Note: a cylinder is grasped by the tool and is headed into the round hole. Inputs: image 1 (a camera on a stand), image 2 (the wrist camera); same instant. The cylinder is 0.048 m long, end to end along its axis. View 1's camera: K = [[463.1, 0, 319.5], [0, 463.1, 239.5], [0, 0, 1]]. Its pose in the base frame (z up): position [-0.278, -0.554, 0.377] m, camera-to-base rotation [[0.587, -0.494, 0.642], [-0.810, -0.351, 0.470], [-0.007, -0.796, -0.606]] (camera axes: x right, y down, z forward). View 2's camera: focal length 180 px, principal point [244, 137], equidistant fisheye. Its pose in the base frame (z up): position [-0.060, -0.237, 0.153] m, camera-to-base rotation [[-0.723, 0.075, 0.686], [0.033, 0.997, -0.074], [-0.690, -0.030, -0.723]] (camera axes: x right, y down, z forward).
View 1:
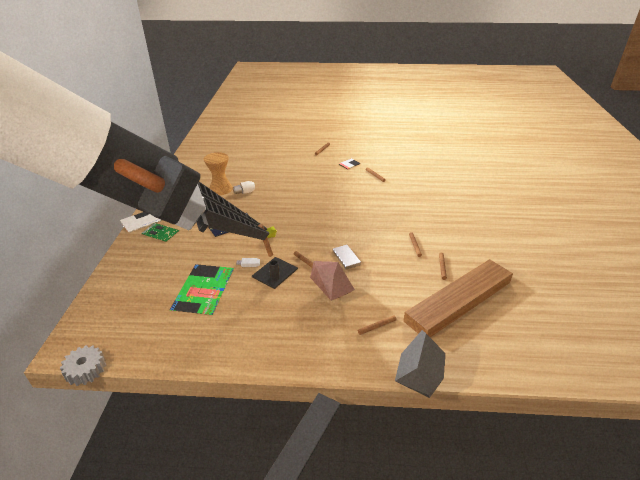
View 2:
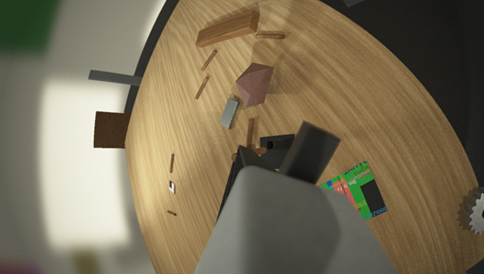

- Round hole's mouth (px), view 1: [273, 262]
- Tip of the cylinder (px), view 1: [270, 255]
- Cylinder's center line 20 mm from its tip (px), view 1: [266, 243]
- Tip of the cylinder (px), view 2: [263, 150]
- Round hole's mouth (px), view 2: [269, 145]
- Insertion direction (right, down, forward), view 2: [0.69, 0.03, 0.72]
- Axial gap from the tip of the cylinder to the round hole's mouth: 9 mm
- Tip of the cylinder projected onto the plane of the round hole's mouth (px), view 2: [269, 149]
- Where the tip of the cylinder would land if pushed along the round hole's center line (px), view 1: [271, 260]
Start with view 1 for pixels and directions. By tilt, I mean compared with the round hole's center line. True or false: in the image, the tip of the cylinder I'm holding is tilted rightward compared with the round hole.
True
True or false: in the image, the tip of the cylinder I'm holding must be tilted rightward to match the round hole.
False
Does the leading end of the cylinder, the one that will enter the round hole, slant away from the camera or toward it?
away
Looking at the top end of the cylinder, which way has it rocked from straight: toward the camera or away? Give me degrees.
Toward the camera, 3°
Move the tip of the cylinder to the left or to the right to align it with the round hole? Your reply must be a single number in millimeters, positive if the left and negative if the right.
-3
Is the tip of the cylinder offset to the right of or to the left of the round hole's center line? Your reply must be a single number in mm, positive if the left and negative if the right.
3
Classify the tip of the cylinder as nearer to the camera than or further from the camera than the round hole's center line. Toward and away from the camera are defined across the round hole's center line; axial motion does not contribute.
Further
